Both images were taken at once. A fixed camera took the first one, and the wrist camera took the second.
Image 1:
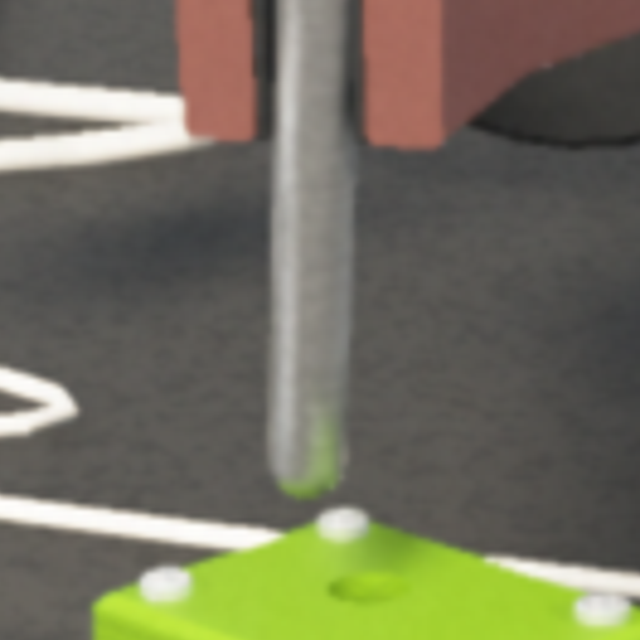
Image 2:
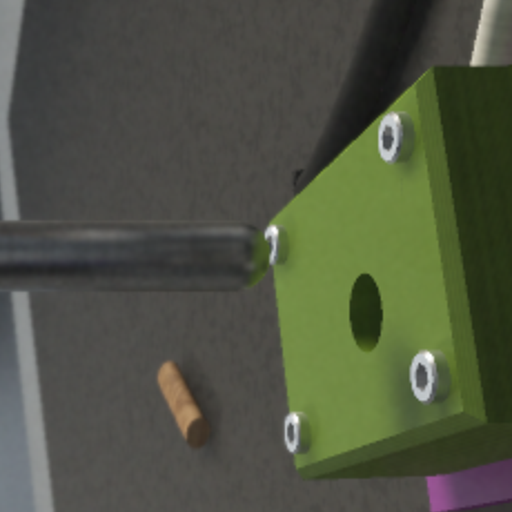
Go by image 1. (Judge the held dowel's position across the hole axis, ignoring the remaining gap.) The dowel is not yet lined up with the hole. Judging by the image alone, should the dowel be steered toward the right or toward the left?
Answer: Toward the right
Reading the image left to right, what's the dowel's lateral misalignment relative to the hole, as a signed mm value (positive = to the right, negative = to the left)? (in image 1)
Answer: -6.3 mm
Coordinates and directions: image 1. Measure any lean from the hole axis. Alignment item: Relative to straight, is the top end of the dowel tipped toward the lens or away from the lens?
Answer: The top end is tipped 7.3° toward the lens.
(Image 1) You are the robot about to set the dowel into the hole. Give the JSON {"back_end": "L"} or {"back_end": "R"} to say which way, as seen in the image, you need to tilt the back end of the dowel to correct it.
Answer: {"back_end": "L"}
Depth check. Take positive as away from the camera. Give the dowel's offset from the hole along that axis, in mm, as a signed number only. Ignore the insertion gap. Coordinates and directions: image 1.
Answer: -2.2
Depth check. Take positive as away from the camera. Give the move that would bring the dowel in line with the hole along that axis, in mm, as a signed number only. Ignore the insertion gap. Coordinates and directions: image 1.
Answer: +2.2
